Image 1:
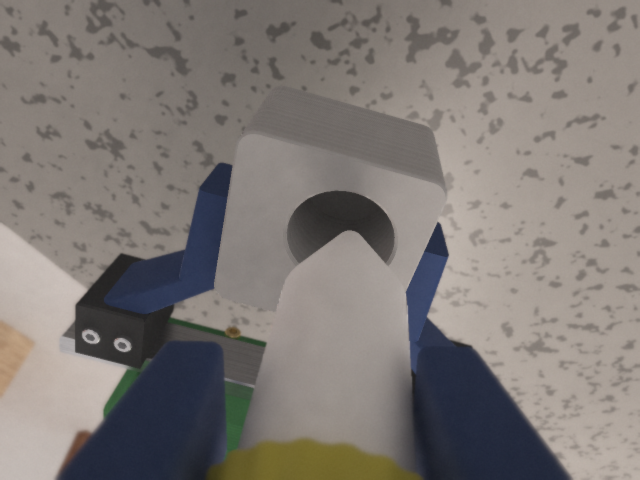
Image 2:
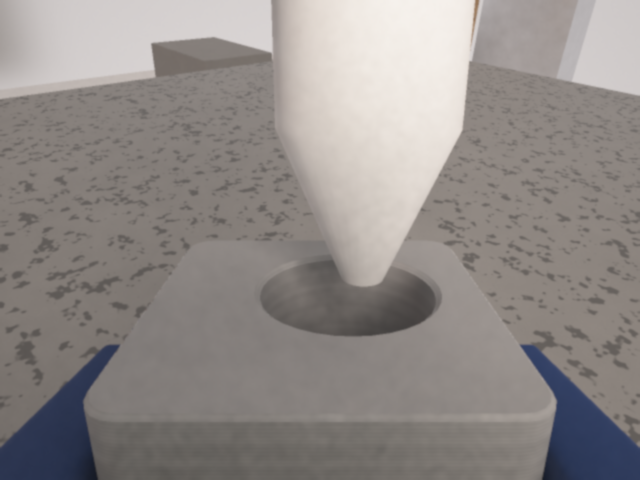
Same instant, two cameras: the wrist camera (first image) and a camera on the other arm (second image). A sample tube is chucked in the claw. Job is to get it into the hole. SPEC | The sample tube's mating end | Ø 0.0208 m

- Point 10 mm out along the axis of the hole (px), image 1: (335, 270)
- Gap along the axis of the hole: 1.0 mm
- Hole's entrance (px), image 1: (339, 240)
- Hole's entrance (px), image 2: (347, 288)
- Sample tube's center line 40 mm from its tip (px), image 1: (331, 411)

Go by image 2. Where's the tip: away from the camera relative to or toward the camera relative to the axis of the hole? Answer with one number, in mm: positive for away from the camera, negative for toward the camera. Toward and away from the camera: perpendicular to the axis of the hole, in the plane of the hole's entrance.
+1.2
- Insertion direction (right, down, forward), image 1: [0.11, -0.54, 0.83]
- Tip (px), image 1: (350, 241)
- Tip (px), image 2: (362, 277)
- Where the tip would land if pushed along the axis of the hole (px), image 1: (350, 239)
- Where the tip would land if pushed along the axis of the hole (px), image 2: (362, 284)
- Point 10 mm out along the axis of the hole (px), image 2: (349, 210)
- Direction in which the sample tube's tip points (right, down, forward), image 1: [0.11, -0.54, 0.83]
